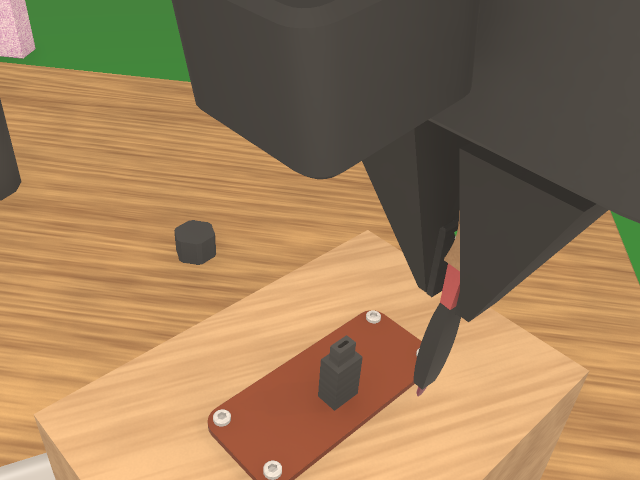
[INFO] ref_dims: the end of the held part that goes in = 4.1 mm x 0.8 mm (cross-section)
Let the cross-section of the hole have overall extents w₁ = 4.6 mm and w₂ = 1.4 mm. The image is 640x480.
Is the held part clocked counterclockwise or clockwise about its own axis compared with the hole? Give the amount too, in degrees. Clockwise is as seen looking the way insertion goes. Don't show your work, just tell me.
2° clockwise
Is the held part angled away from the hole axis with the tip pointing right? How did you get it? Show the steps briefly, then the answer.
Tip at (419, 394)
30 mm back along its center line: (445, 320)
If it were straight, that would be at (436, 320)
The difference has a component of 8.9 px right
At about 3.87 px/mm, that's 8.9 / 3.87 = 2.3 mm
Its back end leans asin(2.3 / 30) = 4° that way, so its tip points left
Answer: No
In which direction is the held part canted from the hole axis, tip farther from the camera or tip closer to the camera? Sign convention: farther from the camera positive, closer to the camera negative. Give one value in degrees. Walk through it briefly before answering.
If it were straight, the held part would be seen about 41° from end-on
It's seen about 43° from end-on
Its back end leans 43 - 41 = 2° farther from the camera, so its tip points closer to the camera
Answer: -2
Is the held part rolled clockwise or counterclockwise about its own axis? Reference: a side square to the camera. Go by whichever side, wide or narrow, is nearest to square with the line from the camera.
Clockwise
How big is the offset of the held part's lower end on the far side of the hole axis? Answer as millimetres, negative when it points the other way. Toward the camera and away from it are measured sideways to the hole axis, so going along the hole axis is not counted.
-25.9
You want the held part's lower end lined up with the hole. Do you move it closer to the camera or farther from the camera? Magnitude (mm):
25.9 mm farther
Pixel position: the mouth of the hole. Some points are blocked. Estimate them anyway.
(343, 344)
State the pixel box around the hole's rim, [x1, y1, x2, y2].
[337, 340, 348, 348]
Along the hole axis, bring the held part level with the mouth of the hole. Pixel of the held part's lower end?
(413, 420)
